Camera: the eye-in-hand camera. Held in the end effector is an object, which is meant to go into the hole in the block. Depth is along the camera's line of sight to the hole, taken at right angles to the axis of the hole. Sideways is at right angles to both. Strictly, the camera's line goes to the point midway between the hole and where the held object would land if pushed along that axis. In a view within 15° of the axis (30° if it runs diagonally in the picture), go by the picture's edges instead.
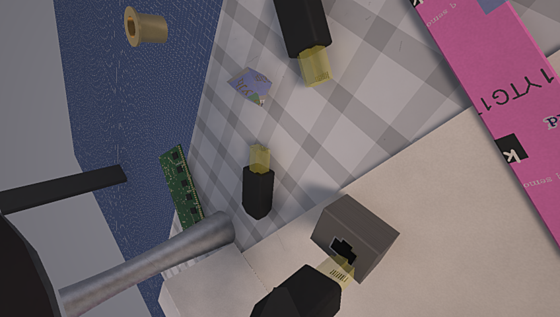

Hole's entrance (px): [343, 251]
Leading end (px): [342, 266]
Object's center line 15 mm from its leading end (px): [322, 286]
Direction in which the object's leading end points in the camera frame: [0.69, -0.24, 0.68]
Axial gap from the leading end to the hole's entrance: 3.6 mm
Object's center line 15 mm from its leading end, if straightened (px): [322, 286]
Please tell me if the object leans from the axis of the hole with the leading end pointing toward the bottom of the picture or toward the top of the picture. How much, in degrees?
0.0°
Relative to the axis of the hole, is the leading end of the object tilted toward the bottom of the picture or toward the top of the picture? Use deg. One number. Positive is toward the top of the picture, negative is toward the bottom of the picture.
0.0
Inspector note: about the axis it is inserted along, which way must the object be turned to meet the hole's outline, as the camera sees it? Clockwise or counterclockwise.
clockwise
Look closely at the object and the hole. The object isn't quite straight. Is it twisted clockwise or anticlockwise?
anticlockwise
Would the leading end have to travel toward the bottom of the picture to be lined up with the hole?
No
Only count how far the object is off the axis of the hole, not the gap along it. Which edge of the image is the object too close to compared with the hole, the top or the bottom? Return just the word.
bottom
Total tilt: 0.0°
